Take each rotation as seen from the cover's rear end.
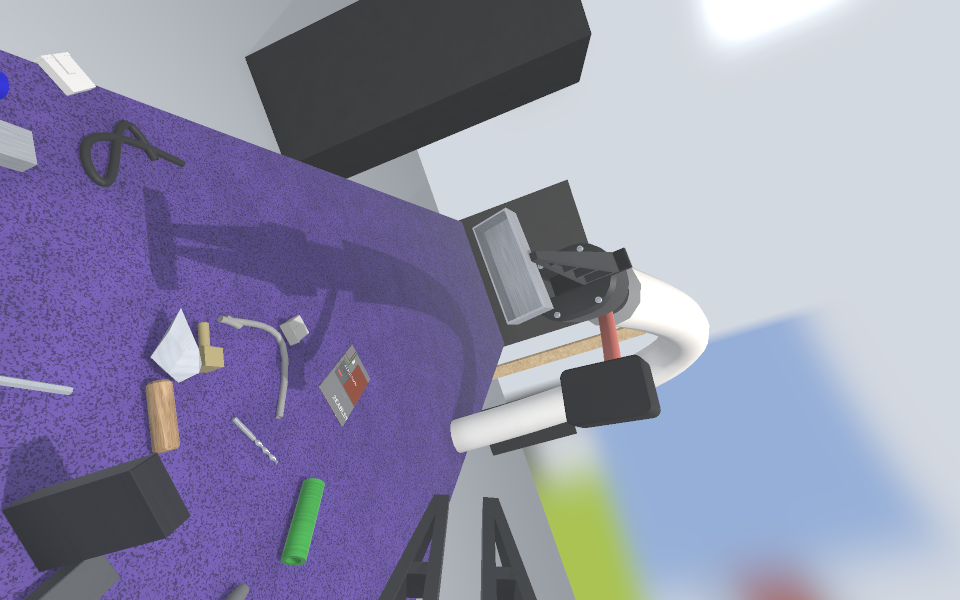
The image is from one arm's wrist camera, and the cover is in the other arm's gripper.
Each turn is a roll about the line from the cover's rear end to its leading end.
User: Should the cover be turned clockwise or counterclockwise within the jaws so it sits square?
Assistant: counterclockwise
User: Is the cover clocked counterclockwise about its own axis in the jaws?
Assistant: no
